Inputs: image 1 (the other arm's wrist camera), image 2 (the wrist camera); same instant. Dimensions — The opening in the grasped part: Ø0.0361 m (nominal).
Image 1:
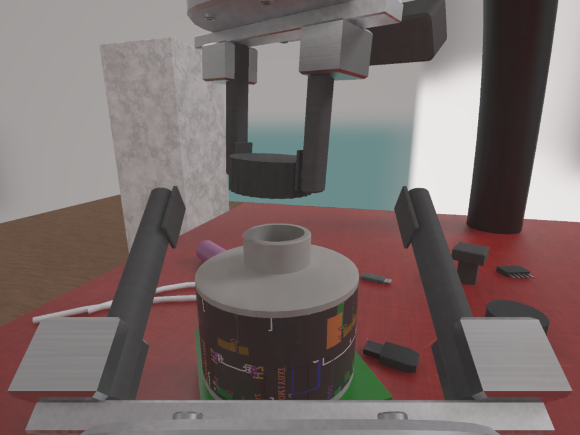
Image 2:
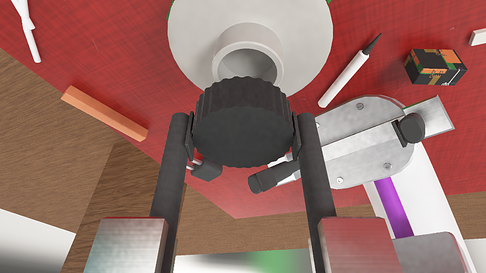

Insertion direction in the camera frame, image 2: [0.06, -0.80, 0.59]
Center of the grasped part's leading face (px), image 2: x=243, y=113
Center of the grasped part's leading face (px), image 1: x=271, y=189
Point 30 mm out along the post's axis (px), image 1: x=276, y=174

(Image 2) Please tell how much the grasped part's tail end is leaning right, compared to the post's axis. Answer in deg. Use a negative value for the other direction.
3

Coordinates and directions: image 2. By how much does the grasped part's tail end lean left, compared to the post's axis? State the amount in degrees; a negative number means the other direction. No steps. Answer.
-3
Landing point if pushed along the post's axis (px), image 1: x=272, y=233
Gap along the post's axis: 2.27 cm
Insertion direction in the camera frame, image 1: [0.01, 0.97, 0.26]
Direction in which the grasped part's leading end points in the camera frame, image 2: [0.00, -0.79, 0.61]
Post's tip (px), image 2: x=247, y=74

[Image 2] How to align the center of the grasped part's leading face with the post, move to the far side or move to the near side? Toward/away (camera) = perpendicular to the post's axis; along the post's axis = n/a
Near side
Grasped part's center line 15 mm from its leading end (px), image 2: x=243, y=140
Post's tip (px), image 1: x=276, y=232
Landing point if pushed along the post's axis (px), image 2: x=245, y=78
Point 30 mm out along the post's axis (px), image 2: x=243, y=121
